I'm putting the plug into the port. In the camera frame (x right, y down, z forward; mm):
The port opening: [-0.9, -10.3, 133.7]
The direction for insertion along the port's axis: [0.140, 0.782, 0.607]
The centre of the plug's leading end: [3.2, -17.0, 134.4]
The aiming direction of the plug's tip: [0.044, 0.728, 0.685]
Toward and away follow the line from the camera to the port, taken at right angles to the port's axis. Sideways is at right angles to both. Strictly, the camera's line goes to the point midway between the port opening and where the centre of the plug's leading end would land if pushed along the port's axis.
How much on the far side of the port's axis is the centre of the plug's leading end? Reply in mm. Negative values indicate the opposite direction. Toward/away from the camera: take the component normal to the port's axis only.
4.2

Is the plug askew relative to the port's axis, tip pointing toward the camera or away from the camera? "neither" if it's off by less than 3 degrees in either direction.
Away

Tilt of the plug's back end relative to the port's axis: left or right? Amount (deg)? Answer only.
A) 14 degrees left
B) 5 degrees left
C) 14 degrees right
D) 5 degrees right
D

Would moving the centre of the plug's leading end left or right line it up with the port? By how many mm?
5.1 mm left
